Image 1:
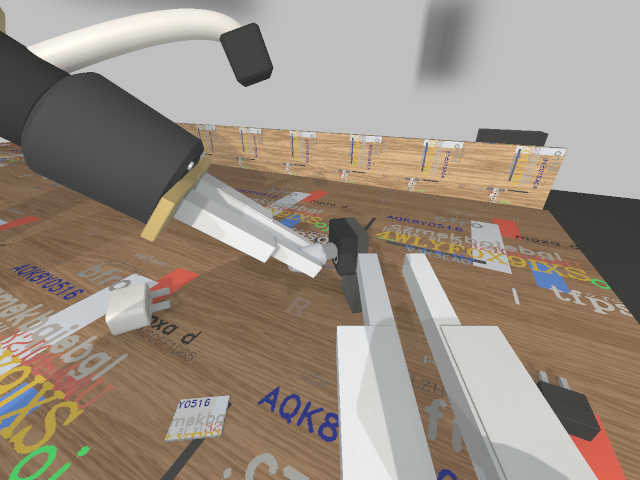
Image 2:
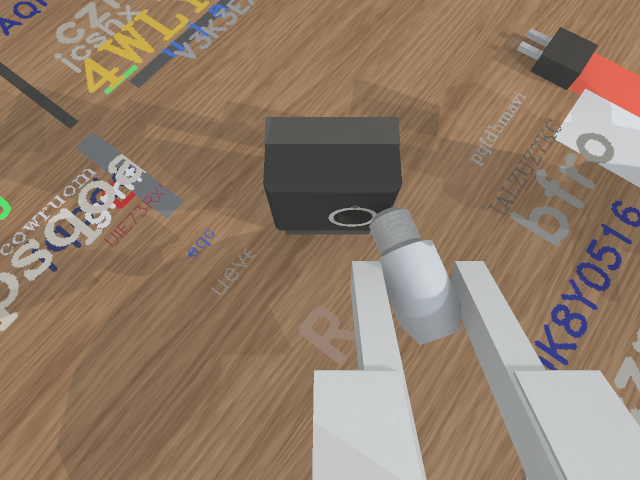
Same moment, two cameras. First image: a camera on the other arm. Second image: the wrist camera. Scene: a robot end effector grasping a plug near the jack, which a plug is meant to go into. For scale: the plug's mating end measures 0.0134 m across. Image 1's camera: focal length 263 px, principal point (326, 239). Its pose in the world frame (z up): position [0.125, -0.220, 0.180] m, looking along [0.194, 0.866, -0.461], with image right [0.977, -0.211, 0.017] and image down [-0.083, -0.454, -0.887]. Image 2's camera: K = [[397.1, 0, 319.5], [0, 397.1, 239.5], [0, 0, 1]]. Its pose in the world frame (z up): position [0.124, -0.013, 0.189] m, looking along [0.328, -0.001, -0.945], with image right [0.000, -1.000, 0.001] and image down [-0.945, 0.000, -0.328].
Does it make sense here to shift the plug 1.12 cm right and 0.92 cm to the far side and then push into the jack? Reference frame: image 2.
No. That move goes the wrong way. Swing the plug's tail end 18.9 degrees left and 3.7 degrees to the near side, pivoting on its tip. Shift the plug 1.12 cm left and 0.92 cm to the far side. Then guide it straight in.
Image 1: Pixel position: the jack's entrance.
(335, 254)
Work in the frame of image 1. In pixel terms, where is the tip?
(334, 249)
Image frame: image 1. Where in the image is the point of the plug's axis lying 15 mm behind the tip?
(319, 254)
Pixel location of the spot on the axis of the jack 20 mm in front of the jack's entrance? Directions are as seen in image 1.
(312, 256)
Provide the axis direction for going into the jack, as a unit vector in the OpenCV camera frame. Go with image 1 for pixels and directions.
[0.98, -0.08, 0.19]
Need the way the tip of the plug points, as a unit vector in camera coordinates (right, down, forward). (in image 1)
[0.85, -0.24, 0.46]
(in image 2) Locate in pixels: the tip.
(386, 213)
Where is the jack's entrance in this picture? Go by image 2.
(353, 217)
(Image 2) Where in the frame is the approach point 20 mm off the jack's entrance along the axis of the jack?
(354, 272)
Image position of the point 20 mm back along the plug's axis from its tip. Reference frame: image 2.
(411, 270)
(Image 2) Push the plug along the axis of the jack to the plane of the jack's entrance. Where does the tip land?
(386, 204)
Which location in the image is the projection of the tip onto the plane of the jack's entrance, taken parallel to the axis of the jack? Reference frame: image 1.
(338, 249)
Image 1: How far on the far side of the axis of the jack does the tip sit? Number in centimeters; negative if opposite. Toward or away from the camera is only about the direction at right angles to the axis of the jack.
-1.39
